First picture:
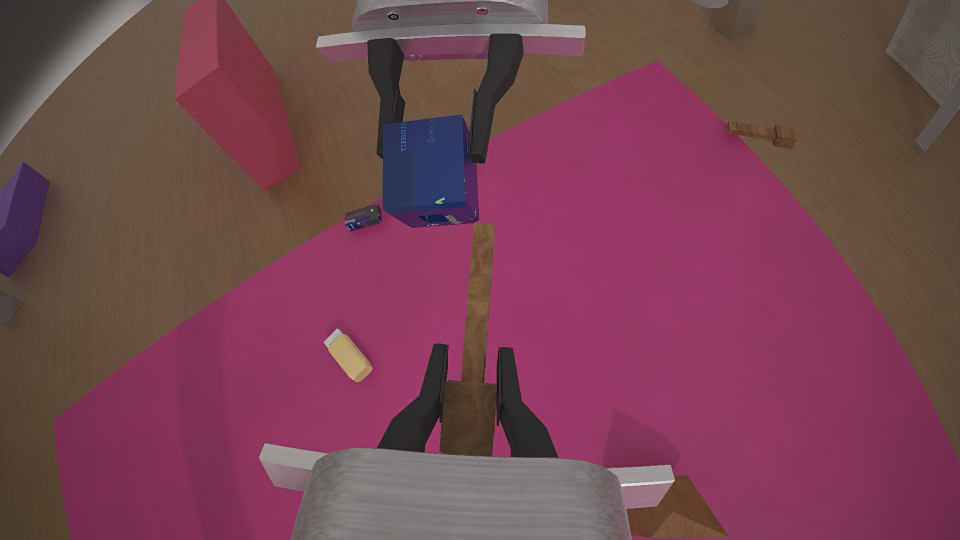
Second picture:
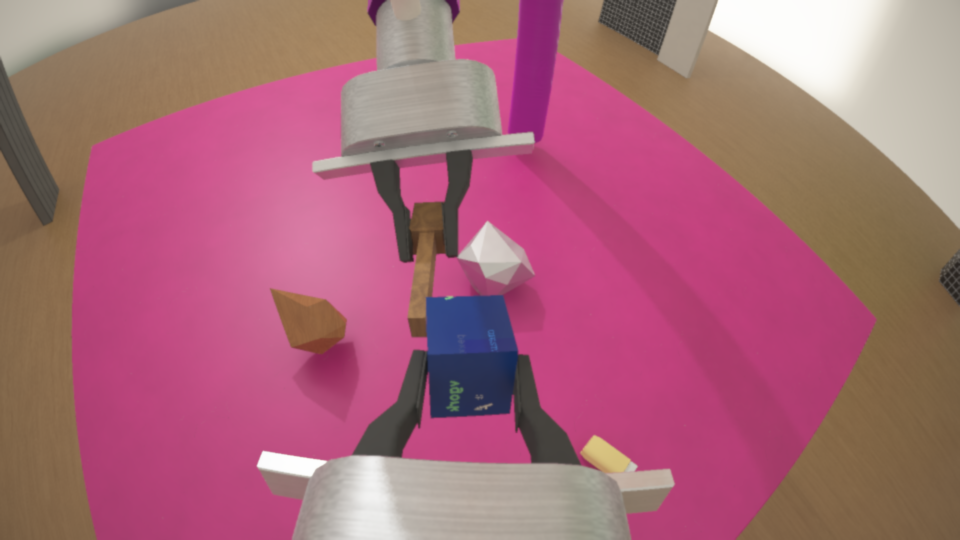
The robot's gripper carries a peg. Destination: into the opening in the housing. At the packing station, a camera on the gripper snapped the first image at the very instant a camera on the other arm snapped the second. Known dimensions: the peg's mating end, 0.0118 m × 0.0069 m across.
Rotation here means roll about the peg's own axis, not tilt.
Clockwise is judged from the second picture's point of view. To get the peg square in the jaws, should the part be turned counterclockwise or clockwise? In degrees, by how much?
4 degrees counterclockwise
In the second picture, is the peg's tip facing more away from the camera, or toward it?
toward
